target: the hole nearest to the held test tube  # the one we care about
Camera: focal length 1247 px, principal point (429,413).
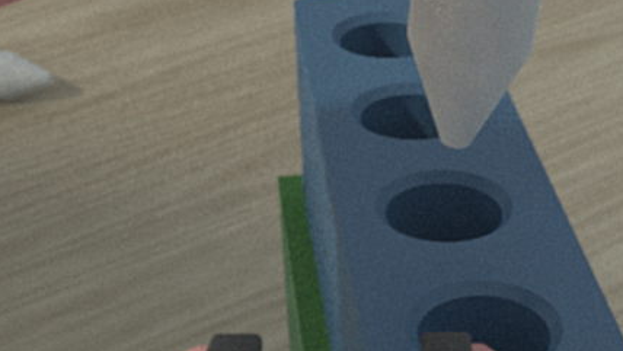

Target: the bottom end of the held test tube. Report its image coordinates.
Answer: (455,140)
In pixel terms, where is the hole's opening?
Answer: (444,204)
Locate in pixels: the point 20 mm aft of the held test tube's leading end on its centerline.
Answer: (470,39)
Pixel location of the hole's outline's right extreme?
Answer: (503,206)
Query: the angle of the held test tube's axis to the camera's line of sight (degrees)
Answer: 62°
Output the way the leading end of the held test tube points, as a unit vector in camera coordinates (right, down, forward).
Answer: [-0.11, 0.75, 0.65]
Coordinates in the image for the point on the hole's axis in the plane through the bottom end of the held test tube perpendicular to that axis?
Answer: (446,126)
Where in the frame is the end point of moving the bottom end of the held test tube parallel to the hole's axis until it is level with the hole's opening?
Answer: (452,219)
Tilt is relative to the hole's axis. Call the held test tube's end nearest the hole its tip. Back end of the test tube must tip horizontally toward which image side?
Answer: Left
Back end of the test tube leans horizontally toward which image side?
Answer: Right
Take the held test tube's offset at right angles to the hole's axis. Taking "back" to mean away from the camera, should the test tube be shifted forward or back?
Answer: back
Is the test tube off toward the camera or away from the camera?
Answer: toward the camera
